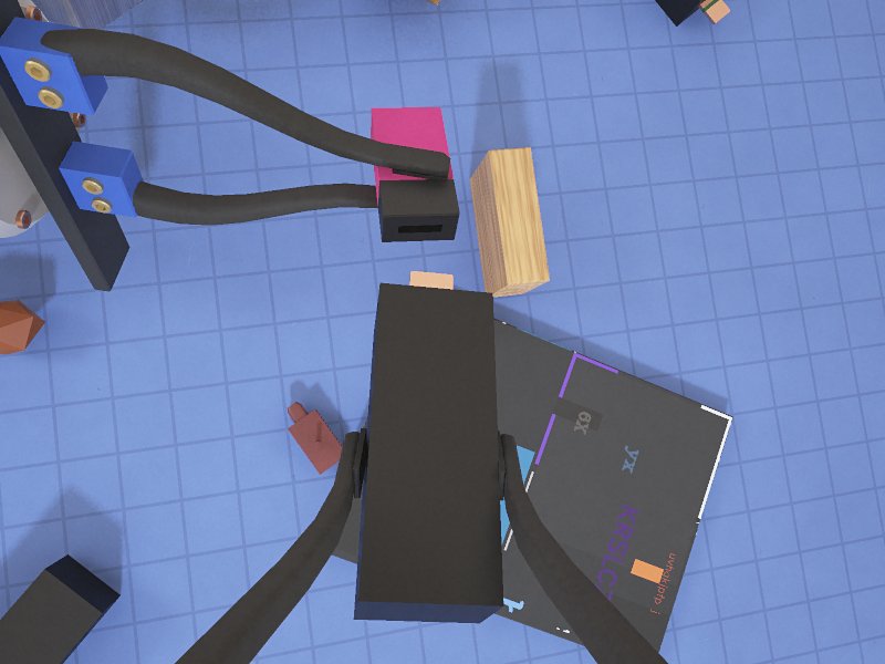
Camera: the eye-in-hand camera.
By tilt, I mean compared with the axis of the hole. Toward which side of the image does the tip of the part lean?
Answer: Right
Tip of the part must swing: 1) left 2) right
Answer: 1
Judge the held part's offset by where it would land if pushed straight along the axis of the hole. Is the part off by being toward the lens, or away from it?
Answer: Toward the lens, 4.7 mm.
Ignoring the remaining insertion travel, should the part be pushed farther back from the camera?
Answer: Yes.
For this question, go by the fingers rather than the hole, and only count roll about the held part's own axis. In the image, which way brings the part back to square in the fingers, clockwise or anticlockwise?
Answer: anticlockwise
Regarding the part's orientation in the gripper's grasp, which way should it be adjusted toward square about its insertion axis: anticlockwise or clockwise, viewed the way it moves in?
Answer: Anticlockwise
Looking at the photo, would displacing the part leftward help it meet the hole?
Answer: Yes
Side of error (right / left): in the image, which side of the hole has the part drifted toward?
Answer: Right
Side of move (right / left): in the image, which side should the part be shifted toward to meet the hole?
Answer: Left
